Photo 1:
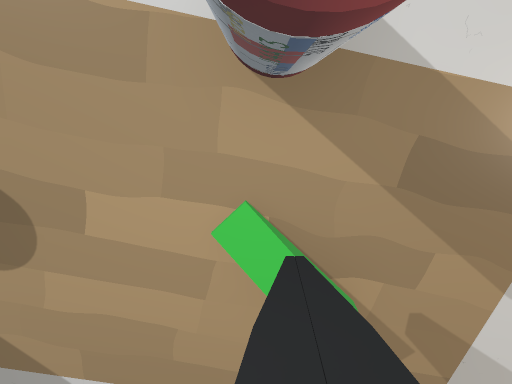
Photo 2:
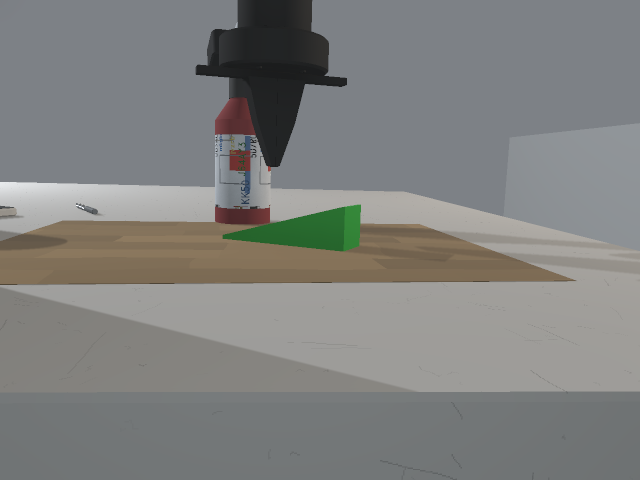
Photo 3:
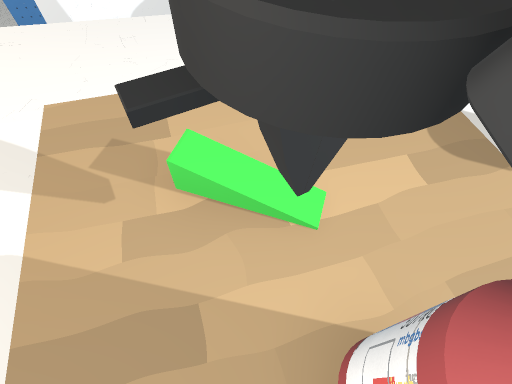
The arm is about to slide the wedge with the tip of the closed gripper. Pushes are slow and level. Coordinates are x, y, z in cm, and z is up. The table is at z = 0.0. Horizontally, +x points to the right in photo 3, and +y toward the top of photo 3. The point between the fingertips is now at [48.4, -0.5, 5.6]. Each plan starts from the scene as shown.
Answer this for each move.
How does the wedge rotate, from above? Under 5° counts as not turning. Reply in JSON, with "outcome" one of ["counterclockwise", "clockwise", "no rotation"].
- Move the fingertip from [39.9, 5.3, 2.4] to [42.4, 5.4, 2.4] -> {"outcome": "clockwise"}
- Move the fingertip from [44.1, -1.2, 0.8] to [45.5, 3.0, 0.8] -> {"outcome": "counterclockwise"}
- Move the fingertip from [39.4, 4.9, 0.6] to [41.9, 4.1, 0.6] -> {"outcome": "no rotation"}
